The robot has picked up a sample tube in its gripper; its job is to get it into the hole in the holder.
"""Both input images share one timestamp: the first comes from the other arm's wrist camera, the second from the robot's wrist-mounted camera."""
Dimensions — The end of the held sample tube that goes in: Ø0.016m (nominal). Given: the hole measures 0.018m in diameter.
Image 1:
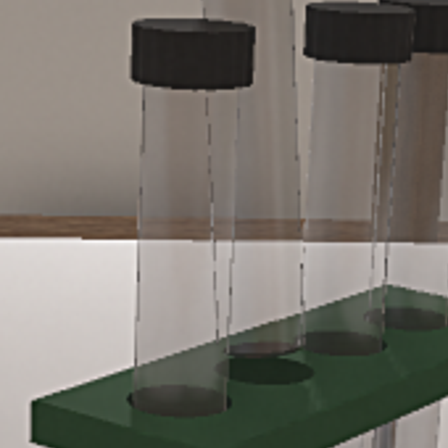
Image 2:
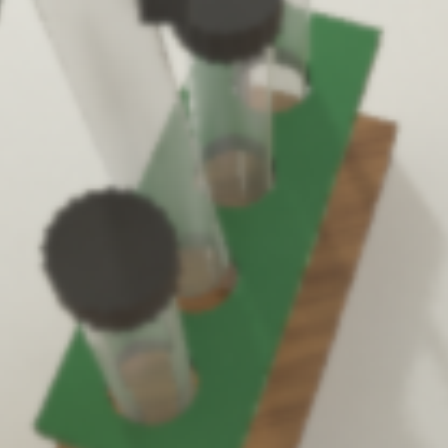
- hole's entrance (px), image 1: [264, 370]
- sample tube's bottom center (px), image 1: [261, 349]
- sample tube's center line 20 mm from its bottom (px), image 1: [256, 239]
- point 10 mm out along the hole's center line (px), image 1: [267, 316]
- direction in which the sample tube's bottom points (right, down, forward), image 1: [0.04, 0.98, 0.19]
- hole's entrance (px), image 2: [194, 271]
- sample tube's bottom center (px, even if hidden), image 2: [189, 263]
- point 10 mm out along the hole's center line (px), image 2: [191, 251]
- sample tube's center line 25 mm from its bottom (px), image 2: [166, 203]
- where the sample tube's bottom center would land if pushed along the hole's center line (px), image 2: [190, 271]
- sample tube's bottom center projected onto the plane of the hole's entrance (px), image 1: [260, 369]

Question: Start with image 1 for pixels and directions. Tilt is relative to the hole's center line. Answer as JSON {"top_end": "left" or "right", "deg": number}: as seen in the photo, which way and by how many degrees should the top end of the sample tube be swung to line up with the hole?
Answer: {"top_end": "right", "deg": 5}

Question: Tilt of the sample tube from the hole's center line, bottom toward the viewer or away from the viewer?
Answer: toward
